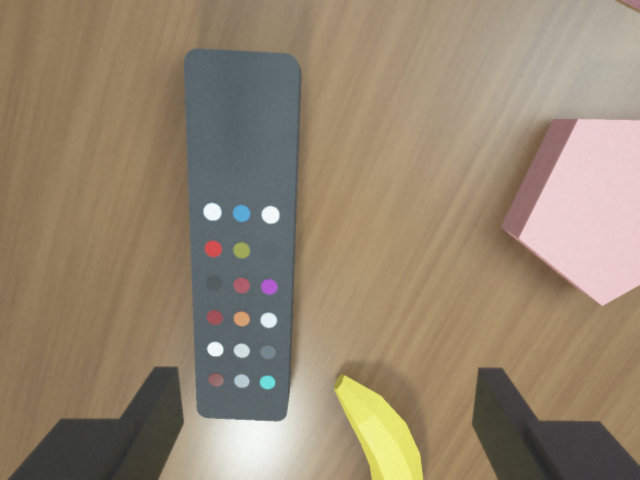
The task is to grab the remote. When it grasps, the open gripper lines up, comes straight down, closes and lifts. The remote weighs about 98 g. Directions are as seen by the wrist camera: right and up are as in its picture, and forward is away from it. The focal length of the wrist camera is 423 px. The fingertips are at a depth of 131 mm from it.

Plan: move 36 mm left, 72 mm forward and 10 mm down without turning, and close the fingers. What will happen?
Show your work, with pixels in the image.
Open fingertips: (155, 358) and (342, 359)
Their height above the table: 10 mm
Way in: clear.
The fingers overlap it by 8 mm from their tips.
Width at the pads: 43 mm
Once gripped, the pads press on it head-on.
Weight: about 98 g
Center of mass: (245, 252), 54 mm horizontally from the middle of where it's gripped
The pads can hold that.
Answer: It's held firmly, and lifts cleanly.

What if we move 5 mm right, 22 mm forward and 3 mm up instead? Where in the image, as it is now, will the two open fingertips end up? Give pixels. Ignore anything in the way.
(217, 361) and (466, 362)

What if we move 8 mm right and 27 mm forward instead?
(226, 367) and (468, 368)

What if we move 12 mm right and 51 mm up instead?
(221, 227) and (514, 227)

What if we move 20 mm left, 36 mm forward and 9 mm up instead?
(162, 337) and (390, 338)
